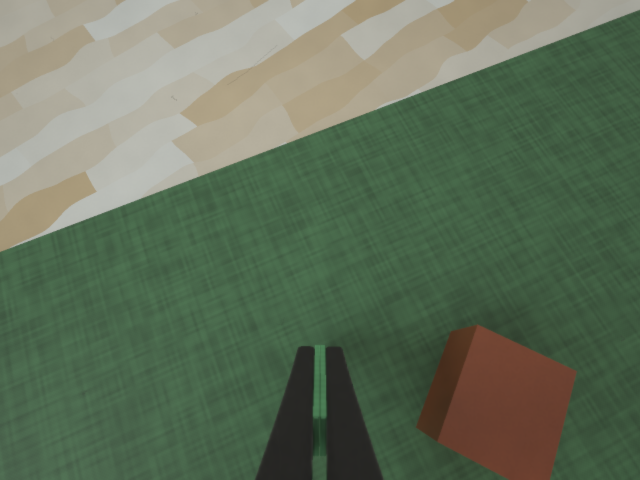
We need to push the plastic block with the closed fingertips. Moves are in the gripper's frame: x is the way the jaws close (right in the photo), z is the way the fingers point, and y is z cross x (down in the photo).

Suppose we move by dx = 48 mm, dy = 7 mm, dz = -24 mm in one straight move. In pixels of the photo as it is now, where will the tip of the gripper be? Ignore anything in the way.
[482, 430]

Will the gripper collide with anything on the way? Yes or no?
Yes
